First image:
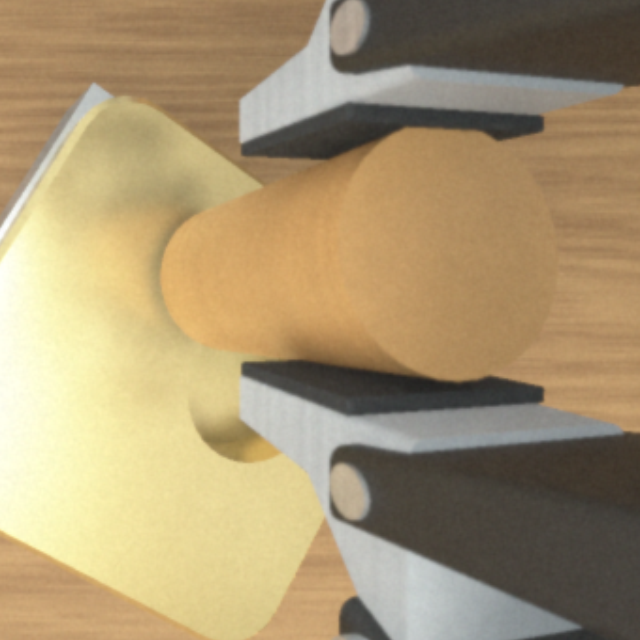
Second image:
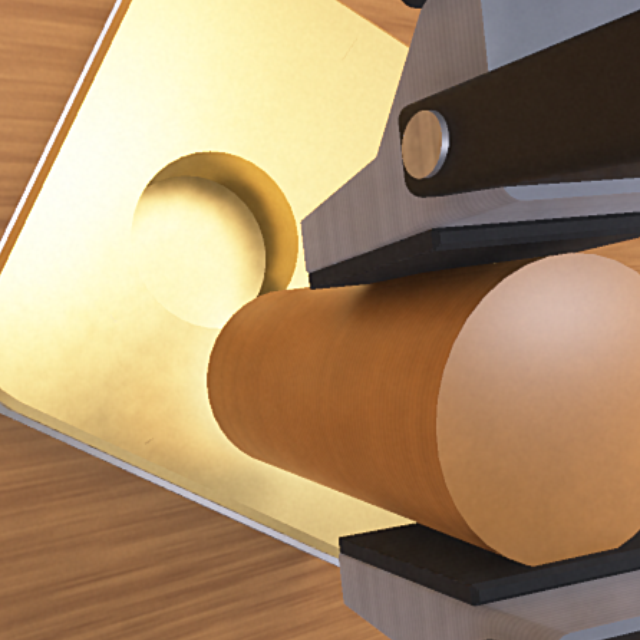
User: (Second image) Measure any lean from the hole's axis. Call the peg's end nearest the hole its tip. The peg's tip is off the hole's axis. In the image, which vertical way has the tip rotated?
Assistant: Up
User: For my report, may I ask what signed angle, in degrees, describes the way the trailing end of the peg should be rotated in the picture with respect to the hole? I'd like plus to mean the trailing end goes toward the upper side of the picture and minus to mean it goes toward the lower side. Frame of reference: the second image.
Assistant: +5°
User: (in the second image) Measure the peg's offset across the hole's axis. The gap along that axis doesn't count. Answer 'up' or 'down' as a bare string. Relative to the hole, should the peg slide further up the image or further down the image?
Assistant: up
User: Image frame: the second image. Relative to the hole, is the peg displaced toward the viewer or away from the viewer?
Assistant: Away from the viewer
